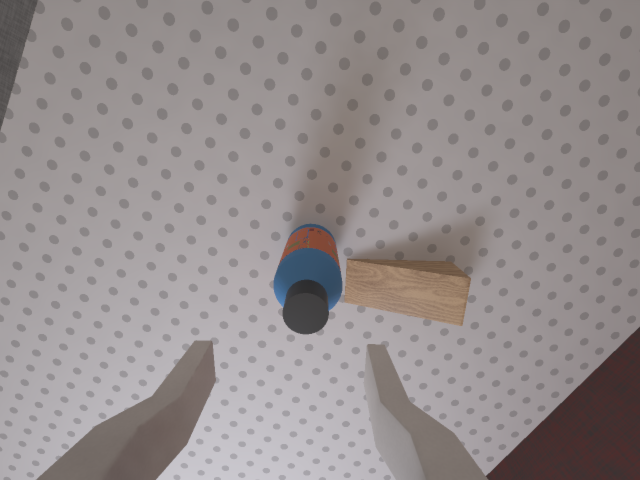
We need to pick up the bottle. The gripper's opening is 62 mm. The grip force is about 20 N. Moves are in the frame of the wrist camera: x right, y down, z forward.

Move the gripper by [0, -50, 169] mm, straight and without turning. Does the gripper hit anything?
Yes.

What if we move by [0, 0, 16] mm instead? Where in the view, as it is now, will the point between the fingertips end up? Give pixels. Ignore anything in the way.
[293, 349]

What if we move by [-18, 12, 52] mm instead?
[267, 347]

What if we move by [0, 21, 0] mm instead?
[289, 415]

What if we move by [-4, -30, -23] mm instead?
[269, 303]
